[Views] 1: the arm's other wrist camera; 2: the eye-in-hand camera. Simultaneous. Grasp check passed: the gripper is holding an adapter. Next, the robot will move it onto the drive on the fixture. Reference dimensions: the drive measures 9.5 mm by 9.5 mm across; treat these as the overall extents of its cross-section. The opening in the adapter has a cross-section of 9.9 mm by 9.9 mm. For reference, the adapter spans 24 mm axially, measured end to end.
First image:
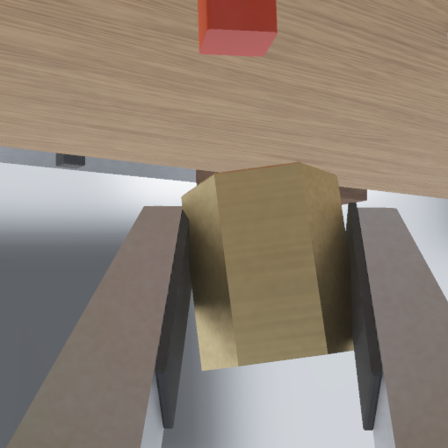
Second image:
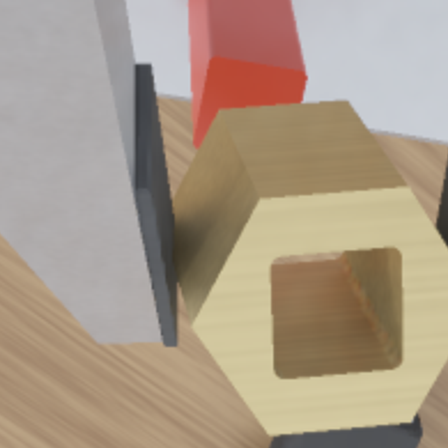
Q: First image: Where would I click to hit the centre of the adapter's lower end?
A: (258, 184)
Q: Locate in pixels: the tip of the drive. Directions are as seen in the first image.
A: (237, 43)
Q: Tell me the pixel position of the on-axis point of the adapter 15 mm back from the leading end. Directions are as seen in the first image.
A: (273, 290)
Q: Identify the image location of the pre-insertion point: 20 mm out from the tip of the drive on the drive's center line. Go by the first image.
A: (241, 187)
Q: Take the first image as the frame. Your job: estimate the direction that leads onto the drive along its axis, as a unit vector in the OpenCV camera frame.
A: [-0.03, -1.00, 0.06]
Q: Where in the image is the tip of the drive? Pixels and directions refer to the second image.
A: (250, 110)
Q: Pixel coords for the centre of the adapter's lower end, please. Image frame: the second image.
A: (286, 209)
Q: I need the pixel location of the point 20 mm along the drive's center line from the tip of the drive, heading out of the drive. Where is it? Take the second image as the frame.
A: (259, 190)
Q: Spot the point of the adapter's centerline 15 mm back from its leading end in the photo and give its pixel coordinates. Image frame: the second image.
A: (316, 269)
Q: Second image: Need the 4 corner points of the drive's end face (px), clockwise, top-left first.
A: (210, 55), (309, 72), (288, 164), (192, 148)
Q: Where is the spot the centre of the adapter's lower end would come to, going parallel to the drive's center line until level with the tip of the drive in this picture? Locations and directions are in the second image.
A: (274, 130)
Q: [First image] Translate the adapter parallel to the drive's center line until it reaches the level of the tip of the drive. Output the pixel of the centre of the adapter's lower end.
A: (254, 48)
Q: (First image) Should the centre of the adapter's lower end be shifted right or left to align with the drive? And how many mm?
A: 2 mm left
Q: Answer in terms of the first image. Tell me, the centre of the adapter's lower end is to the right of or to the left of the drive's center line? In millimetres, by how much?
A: 2 mm right
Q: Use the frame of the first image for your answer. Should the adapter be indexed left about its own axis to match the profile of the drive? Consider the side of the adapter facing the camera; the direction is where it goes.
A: no
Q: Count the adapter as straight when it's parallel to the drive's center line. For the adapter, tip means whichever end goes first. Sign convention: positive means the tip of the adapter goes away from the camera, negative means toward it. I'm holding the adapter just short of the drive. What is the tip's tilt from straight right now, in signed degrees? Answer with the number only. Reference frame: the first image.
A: 4
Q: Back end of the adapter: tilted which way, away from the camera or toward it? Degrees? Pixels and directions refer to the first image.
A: Toward the camera, 4°
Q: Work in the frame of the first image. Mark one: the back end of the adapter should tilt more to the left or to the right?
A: left
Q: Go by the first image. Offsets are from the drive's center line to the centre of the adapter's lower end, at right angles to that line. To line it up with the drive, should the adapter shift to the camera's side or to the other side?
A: the camera's side
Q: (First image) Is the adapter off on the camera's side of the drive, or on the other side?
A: the other side
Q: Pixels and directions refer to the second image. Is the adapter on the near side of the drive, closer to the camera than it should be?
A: No
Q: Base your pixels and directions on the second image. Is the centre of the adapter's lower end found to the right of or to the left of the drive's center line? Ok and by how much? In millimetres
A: 2 mm right
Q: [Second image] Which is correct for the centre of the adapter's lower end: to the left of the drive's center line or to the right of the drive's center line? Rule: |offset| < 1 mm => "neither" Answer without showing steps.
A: right
